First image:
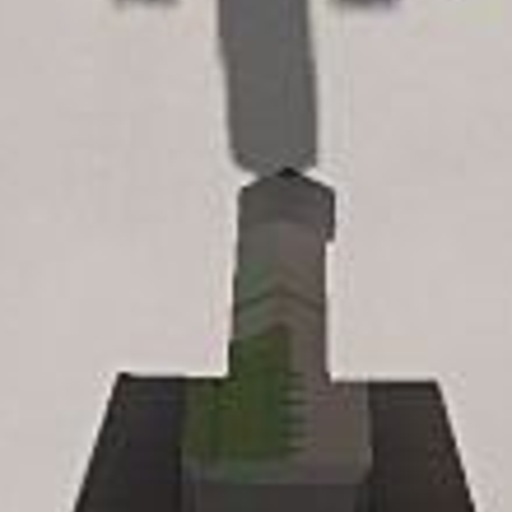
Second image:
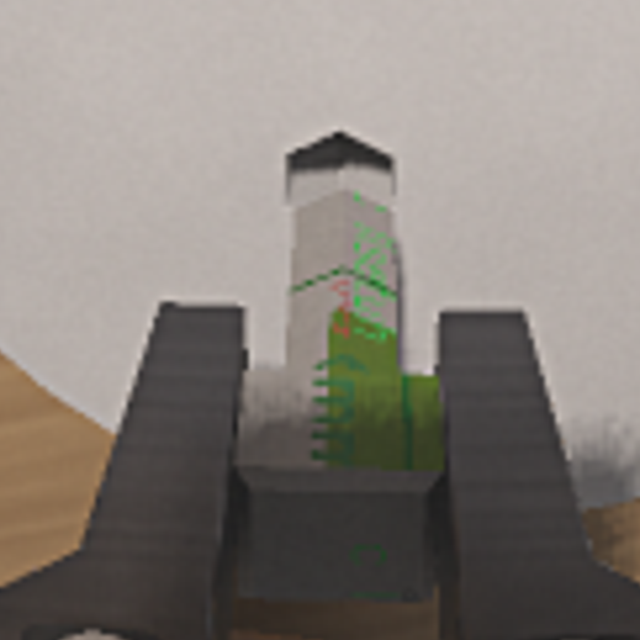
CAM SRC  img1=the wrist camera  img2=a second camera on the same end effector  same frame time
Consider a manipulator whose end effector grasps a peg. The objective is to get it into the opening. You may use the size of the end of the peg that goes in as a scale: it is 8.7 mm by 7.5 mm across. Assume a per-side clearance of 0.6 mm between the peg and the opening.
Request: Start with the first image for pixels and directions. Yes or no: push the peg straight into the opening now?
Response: Yes. It's lined up and straight, so guide it straight in.
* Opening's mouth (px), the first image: (286,214)
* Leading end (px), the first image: (280,260)
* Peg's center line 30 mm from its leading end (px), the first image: (275,504)
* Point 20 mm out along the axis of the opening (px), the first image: (284,350)
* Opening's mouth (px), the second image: (339,183)
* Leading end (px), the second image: (343,231)
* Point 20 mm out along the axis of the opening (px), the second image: (334,342)
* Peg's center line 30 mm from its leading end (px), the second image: (338,511)
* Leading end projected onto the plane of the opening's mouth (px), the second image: (345,180)
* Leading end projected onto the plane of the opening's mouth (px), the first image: (281,217)
